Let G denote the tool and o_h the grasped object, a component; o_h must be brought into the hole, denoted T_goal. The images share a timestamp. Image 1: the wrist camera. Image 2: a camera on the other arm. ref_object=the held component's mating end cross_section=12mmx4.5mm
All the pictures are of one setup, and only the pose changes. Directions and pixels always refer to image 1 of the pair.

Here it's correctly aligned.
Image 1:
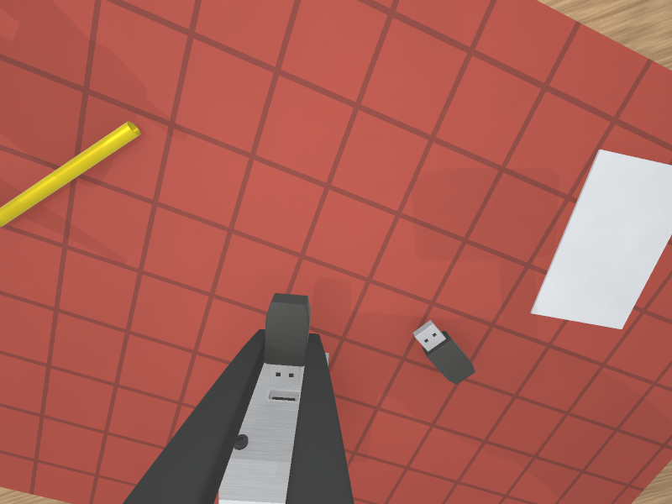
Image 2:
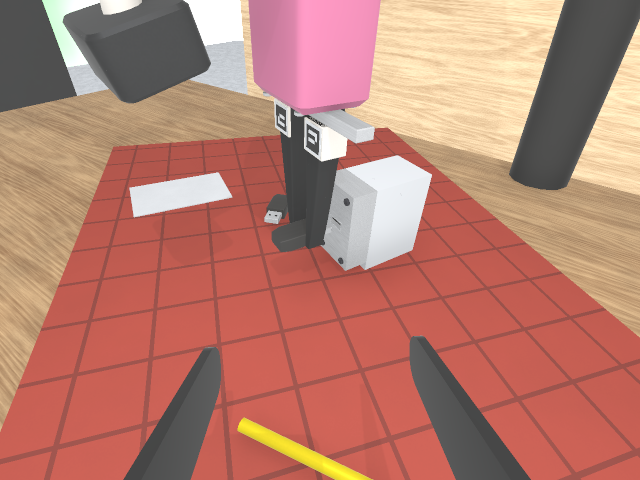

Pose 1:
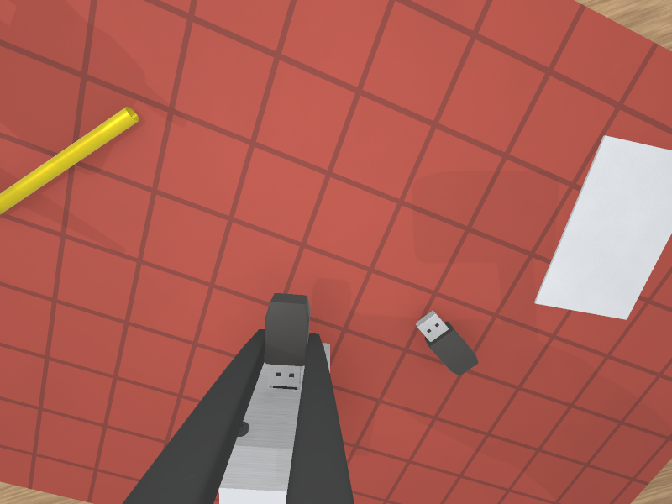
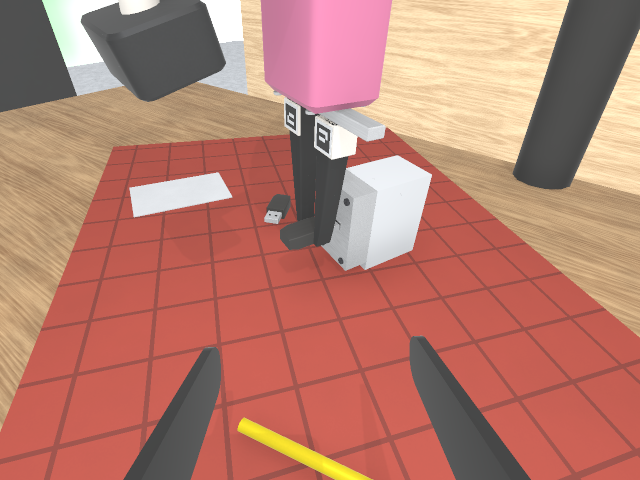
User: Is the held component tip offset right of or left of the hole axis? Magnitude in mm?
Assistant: 0 mm
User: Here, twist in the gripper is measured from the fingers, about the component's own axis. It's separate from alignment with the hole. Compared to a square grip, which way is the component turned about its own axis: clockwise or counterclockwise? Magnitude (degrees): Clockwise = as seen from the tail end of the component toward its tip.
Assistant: 0°
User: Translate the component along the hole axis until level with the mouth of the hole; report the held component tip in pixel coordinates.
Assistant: (285, 384)
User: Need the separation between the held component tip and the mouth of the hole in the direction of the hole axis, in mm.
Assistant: 1 mm

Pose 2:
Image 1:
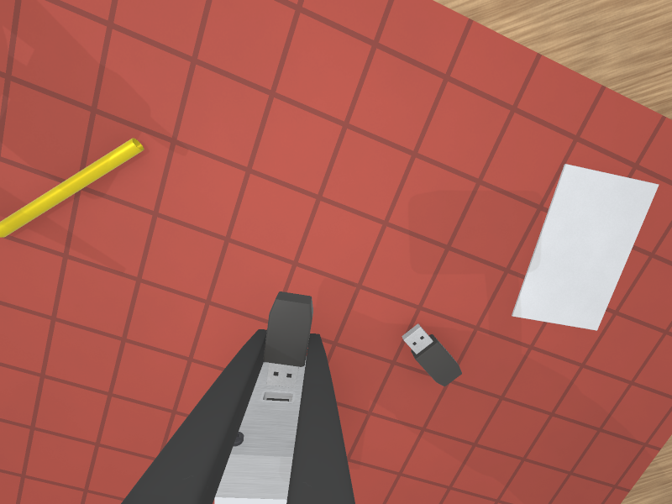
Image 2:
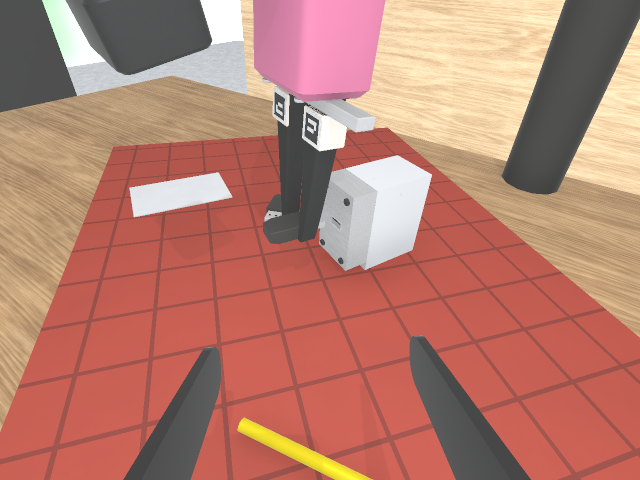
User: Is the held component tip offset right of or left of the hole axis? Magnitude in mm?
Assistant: right, 1 mm
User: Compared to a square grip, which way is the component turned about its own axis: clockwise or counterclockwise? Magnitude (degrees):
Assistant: 0°
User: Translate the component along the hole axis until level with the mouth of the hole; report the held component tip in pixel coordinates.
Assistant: (280, 405)
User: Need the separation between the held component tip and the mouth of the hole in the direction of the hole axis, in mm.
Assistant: 11 mm
